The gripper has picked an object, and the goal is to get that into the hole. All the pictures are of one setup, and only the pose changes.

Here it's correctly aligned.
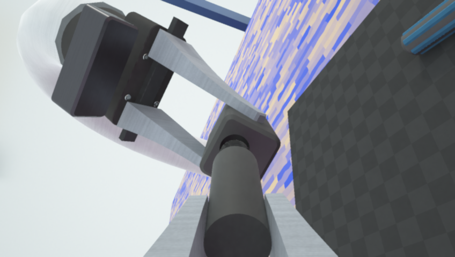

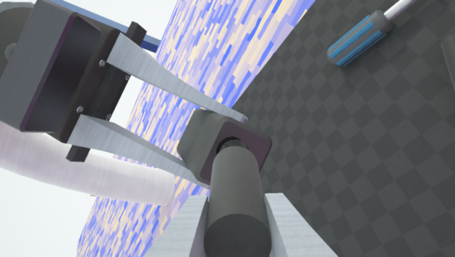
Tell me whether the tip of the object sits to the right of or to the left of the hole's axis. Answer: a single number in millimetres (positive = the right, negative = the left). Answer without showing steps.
0.0

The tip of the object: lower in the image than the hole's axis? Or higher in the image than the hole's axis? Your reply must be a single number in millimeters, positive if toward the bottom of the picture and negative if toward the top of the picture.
0.0
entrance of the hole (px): (231, 151)
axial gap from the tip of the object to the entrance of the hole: 5.9 mm

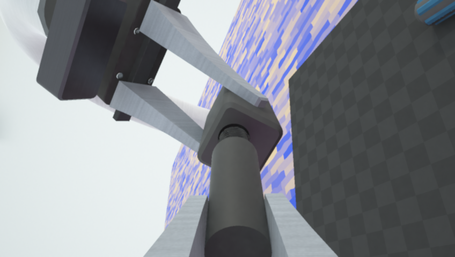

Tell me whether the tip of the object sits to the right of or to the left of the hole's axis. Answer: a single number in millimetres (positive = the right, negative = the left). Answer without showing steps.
0.1

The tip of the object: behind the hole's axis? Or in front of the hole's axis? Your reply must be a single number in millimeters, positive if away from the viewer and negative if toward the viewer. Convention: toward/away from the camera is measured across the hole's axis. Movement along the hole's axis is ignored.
0.2
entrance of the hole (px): (234, 138)
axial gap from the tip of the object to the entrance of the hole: 2.3 mm

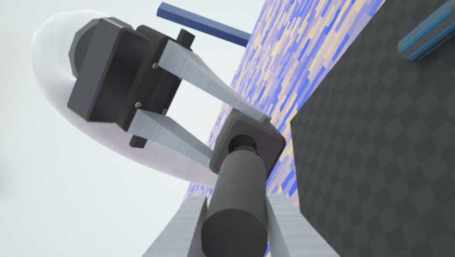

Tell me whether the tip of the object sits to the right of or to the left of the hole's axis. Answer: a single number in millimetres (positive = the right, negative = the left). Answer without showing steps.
0.6

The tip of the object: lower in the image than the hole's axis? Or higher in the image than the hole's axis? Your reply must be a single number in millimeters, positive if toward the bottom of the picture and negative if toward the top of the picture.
1.9
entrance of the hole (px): (242, 148)

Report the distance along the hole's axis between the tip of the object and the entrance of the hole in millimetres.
Hard to tell from nearly end-on: about 14 to 32 mm. A side view would settle it.
